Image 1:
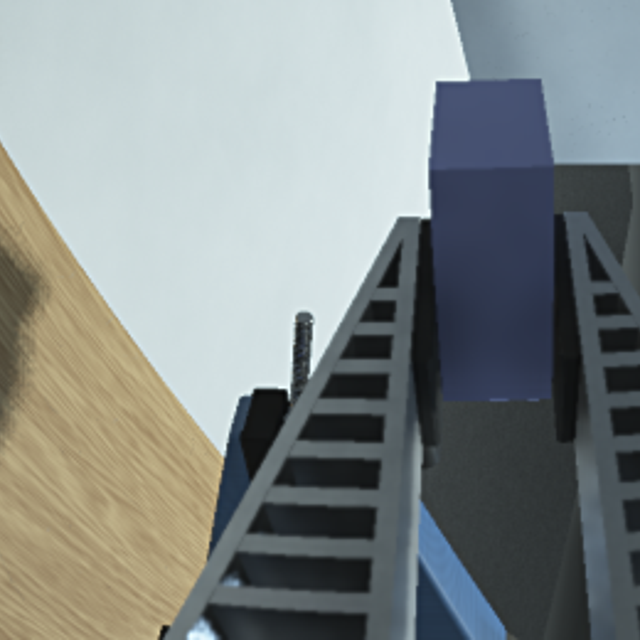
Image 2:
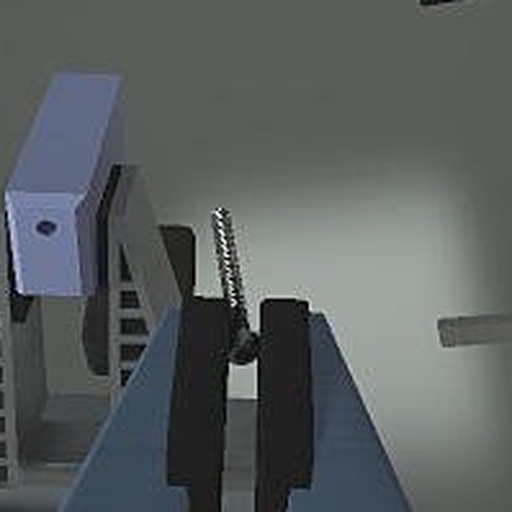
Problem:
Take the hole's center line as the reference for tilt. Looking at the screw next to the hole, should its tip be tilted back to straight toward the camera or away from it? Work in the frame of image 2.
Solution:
Its tip should be tilted back toward the camera.
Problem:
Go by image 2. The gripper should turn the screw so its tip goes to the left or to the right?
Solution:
So the tip goes to the right.
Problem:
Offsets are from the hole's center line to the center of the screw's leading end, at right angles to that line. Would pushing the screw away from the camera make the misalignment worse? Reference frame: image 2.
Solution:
No
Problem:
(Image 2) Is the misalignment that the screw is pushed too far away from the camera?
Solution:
No
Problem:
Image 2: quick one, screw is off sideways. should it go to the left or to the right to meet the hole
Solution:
to the left
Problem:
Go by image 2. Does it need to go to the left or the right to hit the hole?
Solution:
left
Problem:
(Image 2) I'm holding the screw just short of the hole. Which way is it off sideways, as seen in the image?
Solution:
Right.
